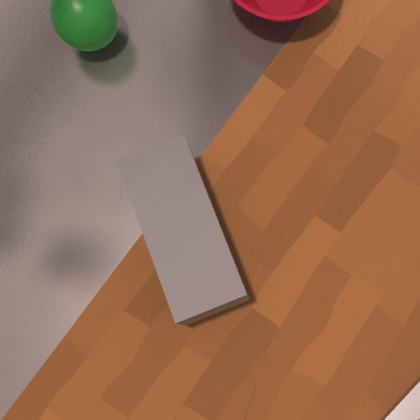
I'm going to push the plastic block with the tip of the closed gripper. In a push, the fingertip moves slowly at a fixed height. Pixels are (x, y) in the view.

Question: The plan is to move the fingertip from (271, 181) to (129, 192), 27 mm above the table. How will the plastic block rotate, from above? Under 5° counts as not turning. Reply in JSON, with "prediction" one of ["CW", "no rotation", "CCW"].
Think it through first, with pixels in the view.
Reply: In the view, it goes mostly left.
The center of mass is at (185, 232).
The push's line passes above the center of mass.
Pushing left, above the center of mass, turns it counterclockwise.
Answer: {"prediction": "CCW"}
